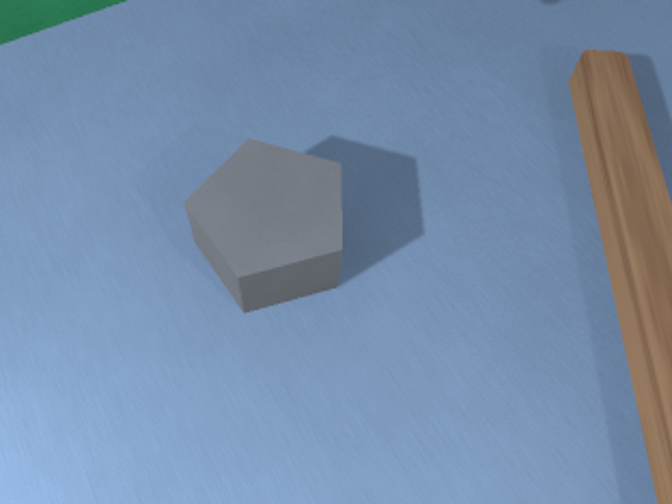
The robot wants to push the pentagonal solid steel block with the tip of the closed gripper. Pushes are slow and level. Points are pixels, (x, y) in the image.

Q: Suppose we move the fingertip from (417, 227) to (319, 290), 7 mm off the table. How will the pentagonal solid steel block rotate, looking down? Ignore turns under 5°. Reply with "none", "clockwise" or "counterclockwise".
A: clockwise

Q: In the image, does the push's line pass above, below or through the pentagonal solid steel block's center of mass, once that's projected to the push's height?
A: Below it

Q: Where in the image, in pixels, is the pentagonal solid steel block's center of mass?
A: (272, 224)

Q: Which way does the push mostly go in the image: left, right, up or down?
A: left
